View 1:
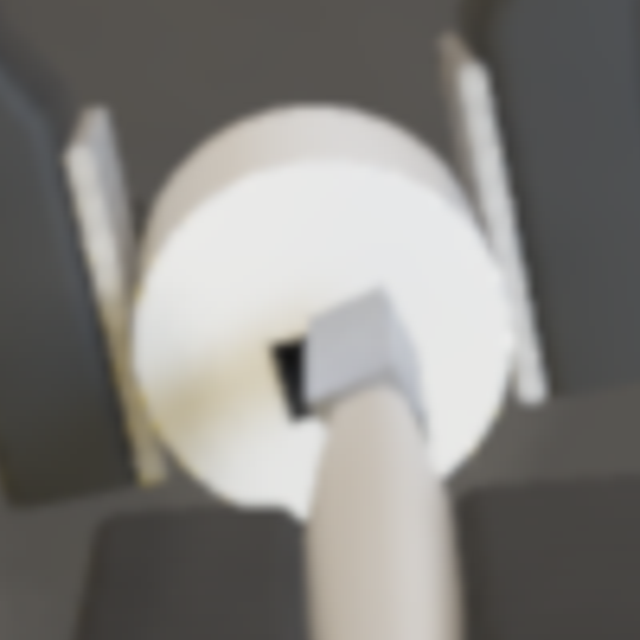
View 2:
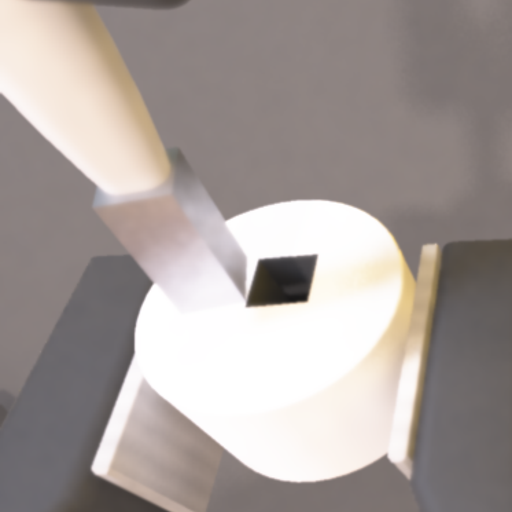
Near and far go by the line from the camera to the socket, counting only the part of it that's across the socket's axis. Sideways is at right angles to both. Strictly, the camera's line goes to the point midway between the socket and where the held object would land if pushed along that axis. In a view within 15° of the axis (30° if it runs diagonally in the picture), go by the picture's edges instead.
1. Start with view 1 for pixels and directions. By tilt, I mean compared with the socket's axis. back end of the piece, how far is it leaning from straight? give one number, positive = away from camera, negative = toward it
+2°
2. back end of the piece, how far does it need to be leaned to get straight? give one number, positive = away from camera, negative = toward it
-2°
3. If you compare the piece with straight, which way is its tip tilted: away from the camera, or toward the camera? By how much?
Toward the camera, 2 degrees
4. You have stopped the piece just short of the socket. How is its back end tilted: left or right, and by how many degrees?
Left, 3°
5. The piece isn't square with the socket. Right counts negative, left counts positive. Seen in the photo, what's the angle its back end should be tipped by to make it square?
-3°
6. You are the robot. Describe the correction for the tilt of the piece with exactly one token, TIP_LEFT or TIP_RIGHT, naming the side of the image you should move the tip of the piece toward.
TIP_LEFT
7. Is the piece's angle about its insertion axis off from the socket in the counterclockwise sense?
Yes.
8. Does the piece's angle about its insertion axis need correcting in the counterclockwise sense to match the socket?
No.
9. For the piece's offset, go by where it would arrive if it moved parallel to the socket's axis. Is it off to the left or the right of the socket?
right
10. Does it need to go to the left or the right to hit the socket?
left
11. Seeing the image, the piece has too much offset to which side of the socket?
The right
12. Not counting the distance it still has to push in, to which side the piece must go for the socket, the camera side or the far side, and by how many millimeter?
To the far side, 3.8 mm.
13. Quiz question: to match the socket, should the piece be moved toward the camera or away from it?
Away from it
